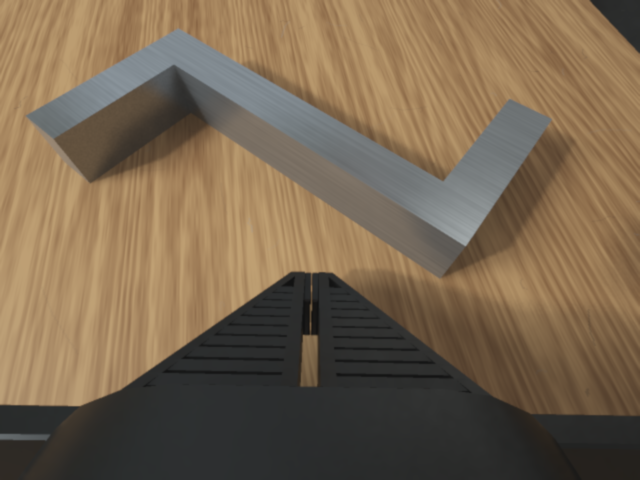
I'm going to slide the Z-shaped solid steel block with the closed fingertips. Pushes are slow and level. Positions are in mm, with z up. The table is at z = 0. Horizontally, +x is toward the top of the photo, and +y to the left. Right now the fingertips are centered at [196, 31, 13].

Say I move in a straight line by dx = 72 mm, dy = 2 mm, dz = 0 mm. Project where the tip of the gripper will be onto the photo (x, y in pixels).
[307, 118]

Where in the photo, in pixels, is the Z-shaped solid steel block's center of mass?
[296, 141]

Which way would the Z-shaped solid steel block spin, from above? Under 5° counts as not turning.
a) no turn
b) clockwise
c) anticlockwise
c
